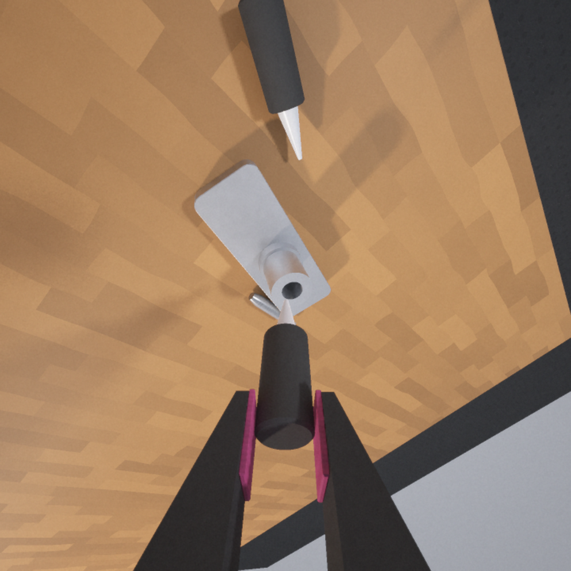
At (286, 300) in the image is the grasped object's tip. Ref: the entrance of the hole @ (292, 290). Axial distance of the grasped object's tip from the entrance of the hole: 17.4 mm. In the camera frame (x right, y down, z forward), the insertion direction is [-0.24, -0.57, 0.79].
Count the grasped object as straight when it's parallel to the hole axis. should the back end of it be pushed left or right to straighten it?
right
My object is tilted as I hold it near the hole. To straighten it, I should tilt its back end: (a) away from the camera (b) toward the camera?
a
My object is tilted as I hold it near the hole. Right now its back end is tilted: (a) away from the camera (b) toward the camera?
b
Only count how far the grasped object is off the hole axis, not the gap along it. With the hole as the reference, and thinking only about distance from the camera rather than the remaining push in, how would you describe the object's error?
Closer to the camera than the target
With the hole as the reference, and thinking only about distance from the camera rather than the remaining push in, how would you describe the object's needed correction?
Further from the camera
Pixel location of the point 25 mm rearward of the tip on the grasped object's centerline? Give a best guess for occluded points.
(285, 337)
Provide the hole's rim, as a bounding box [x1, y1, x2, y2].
[281, 281, 302, 299]
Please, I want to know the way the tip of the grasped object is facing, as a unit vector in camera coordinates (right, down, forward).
[0.01, -0.58, 0.82]
